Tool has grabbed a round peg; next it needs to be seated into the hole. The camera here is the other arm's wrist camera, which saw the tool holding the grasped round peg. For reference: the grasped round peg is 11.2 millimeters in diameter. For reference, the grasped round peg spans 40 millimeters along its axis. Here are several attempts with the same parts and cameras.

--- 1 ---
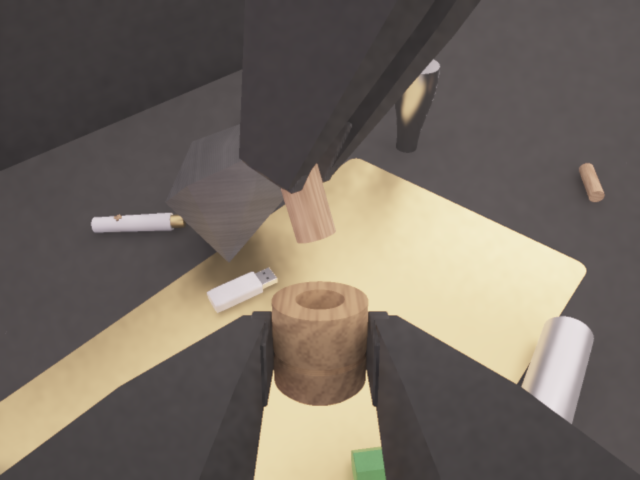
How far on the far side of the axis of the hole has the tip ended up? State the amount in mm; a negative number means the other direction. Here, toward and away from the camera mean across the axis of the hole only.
14
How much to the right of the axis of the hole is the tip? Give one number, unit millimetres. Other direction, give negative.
-1
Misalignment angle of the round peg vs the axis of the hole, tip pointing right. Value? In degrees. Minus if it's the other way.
16
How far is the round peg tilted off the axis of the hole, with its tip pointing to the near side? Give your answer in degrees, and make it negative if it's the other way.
4

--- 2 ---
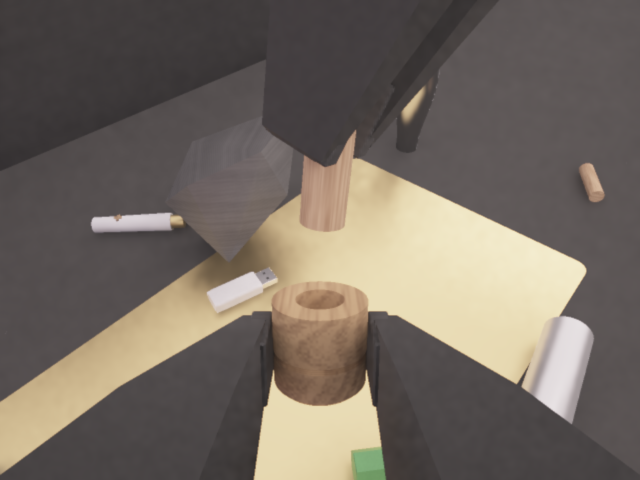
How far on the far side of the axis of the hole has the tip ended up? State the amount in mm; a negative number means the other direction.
2
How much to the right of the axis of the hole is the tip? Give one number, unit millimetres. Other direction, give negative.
1
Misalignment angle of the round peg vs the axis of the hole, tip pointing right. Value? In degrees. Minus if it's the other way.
-5
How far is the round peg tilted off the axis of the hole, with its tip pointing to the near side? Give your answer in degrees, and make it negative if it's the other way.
-8

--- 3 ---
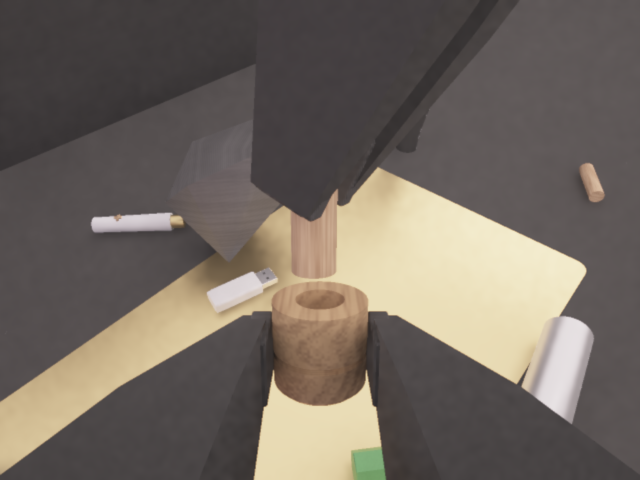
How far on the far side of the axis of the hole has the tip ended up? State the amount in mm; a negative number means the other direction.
0
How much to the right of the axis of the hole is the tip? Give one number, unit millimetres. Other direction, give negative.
-1
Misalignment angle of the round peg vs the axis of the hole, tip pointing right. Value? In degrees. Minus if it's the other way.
0
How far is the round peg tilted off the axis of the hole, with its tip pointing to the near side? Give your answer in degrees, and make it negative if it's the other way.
0

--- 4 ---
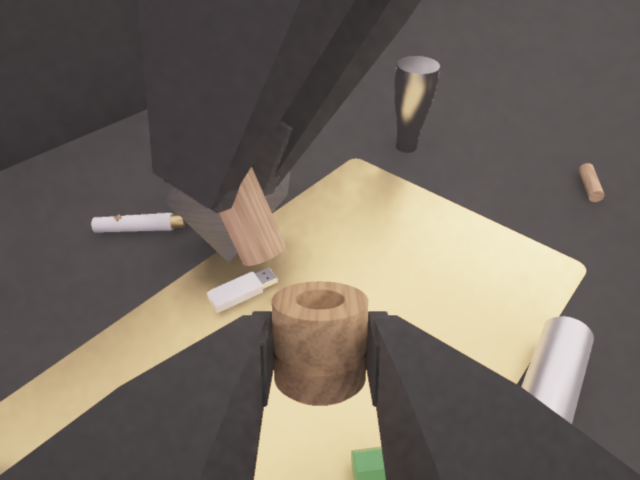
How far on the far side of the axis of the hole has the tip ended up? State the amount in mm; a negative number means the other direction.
-1
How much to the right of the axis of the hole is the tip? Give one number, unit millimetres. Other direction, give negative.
-14
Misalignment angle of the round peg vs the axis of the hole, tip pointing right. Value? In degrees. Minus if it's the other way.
21
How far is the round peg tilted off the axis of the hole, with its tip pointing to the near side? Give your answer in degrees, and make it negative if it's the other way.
-2

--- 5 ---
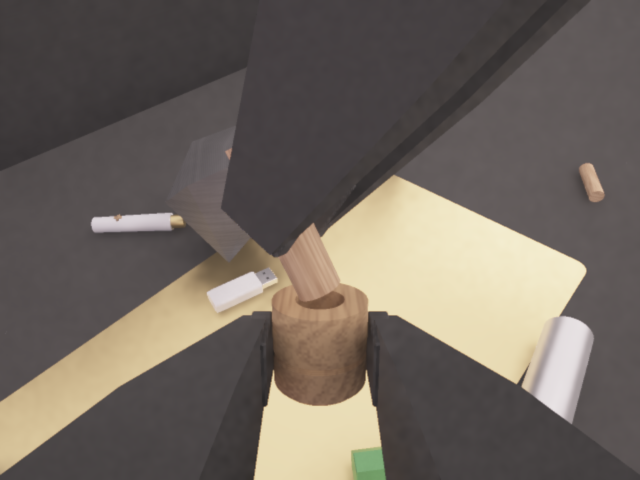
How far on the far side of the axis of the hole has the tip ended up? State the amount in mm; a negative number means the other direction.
-2
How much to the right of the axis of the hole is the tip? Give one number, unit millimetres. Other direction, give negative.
0
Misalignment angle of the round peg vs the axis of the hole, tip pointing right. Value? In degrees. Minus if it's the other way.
25
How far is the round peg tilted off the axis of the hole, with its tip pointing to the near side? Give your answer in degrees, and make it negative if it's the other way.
1

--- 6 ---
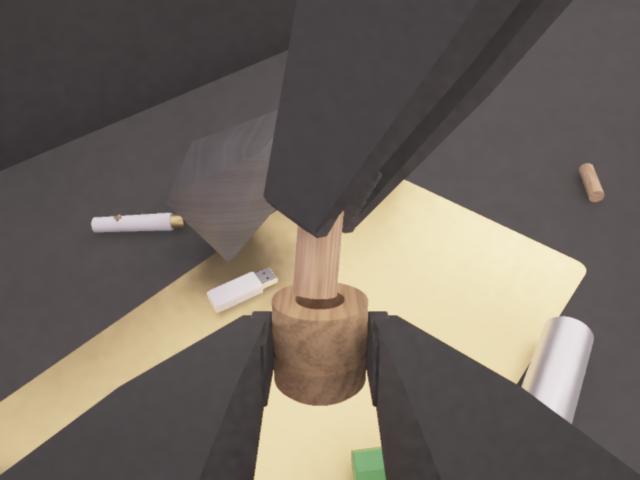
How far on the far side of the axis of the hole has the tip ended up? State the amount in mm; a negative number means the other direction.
1
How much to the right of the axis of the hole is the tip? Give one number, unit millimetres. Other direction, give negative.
-1
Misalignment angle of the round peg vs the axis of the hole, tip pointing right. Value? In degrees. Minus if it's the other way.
-4
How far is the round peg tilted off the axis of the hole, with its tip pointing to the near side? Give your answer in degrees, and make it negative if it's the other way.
10

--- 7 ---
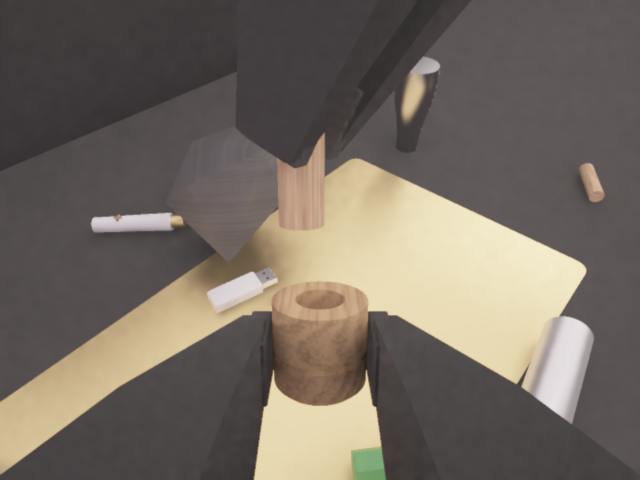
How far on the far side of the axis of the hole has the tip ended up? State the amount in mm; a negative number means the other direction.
3
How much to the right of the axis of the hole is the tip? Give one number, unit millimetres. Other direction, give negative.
-5
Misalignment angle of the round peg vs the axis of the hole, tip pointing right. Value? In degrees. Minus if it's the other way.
0
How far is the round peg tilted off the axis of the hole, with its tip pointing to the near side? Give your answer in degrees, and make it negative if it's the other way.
0

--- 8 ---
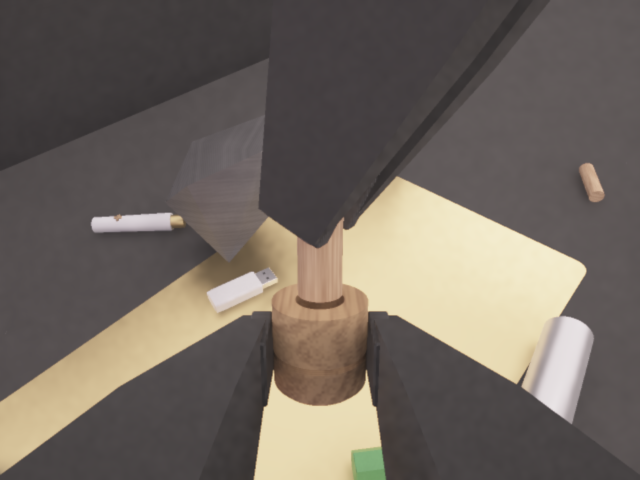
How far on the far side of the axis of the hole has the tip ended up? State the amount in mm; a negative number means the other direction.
0
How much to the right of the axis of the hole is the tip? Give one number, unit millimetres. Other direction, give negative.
0
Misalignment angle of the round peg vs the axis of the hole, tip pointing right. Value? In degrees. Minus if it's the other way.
0
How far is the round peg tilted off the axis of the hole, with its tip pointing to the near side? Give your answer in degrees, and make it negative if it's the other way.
0
